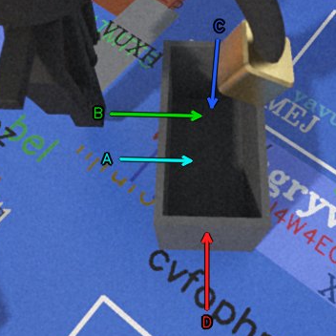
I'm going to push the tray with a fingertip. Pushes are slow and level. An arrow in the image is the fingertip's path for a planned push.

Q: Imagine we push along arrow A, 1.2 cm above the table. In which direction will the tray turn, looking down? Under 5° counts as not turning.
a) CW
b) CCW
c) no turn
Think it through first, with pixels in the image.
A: The push goes from (120, 159) to (190, 160).
In the image, it goes mostly right.
The center of mass is at (208, 151). Projected to the push's height, it's at (207, 159).
The push's line passes through the center of mass.
Pushing right, through the center of mass, slides it with almost no turn.
Answer: c
